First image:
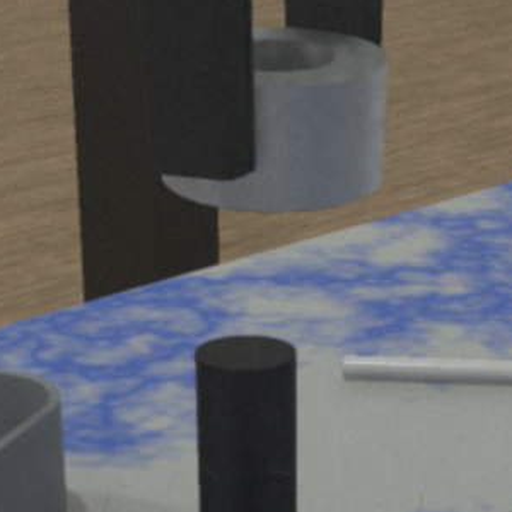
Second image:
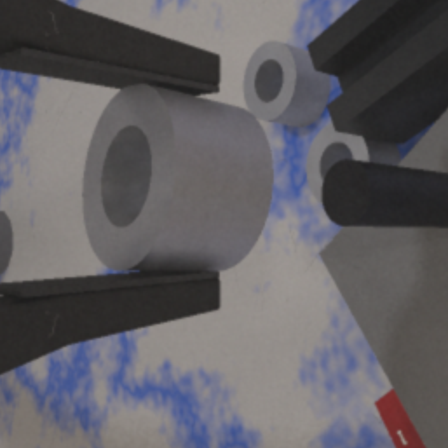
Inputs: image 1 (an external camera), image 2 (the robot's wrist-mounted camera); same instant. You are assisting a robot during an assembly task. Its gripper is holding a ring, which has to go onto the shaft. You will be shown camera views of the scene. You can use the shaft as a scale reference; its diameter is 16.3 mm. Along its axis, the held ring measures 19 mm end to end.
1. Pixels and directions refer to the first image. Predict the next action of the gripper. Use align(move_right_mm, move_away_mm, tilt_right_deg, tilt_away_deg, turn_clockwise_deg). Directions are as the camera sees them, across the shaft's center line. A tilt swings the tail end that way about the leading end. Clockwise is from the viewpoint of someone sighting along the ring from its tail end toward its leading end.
align(-4.6, 1.8, -1, 4, 0)
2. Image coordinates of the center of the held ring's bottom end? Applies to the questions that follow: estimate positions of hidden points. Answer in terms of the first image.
[272, 176]
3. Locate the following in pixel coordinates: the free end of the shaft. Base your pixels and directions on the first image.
[245, 351]
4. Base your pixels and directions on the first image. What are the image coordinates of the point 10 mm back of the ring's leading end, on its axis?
[273, 112]
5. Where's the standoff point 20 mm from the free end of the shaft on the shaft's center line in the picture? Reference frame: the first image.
[243, 230]
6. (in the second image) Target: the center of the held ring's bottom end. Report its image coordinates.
[222, 188]
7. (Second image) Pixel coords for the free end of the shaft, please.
[345, 192]
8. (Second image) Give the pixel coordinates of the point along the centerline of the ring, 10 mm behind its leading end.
[173, 182]
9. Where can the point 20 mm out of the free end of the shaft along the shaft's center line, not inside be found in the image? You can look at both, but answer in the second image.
[275, 187]
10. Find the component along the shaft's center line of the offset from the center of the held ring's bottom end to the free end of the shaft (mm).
29
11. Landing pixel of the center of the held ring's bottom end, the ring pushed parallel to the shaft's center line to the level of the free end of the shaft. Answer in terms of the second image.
[330, 195]
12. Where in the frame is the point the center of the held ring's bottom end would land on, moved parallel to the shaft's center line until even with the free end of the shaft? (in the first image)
[274, 355]
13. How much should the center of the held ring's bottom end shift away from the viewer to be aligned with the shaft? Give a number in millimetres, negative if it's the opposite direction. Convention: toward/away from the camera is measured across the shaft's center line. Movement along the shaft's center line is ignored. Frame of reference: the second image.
-5
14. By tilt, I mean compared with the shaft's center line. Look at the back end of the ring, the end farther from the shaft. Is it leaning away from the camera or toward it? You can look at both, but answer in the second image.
Away
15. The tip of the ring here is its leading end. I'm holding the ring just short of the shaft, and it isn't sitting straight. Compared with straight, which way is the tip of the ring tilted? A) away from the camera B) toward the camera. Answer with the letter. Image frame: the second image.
B
